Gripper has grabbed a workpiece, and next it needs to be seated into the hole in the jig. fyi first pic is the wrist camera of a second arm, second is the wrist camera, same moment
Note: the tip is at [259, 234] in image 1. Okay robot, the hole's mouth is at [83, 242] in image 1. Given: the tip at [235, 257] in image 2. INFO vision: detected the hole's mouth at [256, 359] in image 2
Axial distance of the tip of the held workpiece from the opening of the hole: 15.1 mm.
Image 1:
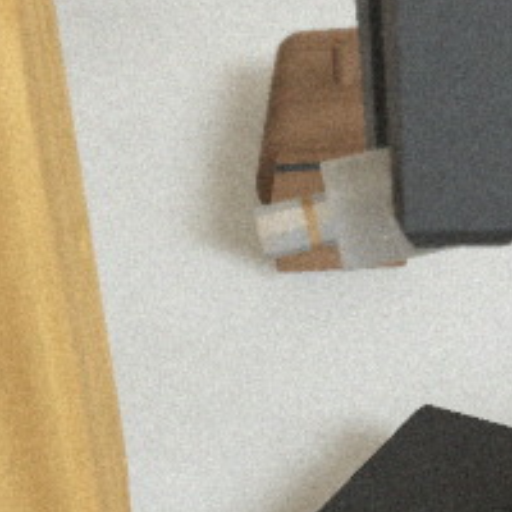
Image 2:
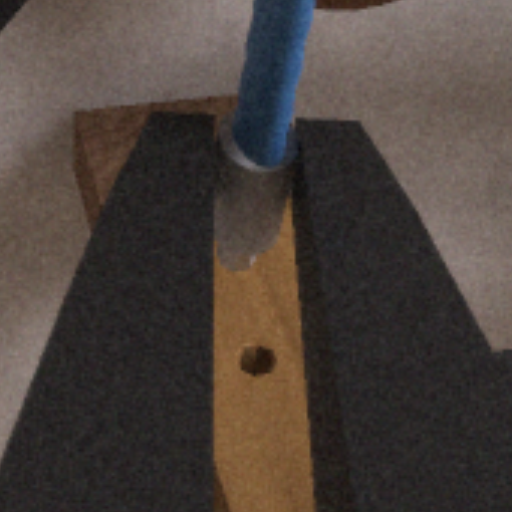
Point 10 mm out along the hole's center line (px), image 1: [199, 228]
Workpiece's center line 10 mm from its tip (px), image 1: [370, 209]
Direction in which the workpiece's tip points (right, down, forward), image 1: [-0.98, 0.22, 0.03]
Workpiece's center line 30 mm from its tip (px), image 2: [270, 70]
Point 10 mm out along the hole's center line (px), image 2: [264, 301]
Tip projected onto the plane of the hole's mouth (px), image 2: [225, 345]
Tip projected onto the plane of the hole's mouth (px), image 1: [88, 254]

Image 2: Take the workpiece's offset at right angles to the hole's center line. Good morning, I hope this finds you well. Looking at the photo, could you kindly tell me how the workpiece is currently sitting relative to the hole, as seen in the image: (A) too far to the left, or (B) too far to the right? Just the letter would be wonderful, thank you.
A

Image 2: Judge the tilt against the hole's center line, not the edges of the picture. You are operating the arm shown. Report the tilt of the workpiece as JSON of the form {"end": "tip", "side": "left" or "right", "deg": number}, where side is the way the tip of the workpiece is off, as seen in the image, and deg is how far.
{"end": "tip", "side": "left", "deg": 3}

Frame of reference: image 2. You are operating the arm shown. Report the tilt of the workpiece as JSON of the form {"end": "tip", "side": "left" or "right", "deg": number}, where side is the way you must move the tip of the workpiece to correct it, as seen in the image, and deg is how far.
{"end": "tip", "side": "right", "deg": 3}

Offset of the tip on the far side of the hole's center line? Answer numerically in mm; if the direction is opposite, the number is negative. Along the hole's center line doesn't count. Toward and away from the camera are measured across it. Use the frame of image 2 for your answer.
1

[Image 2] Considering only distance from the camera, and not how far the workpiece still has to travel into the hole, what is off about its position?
It is too far from the camera

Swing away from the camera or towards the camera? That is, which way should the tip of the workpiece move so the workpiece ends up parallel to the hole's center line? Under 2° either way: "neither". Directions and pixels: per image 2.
Towards

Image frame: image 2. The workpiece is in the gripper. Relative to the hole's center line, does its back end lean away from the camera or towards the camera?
Towards

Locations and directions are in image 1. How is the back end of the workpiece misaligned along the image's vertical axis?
Tilted up

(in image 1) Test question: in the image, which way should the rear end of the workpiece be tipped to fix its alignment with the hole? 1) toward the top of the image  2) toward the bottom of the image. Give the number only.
2
